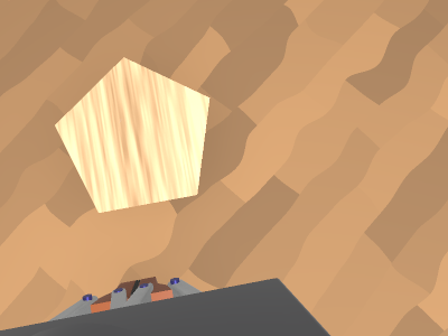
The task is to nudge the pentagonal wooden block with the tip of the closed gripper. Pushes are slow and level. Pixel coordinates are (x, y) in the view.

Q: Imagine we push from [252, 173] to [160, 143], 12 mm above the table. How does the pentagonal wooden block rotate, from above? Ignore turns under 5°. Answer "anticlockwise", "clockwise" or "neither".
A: neither
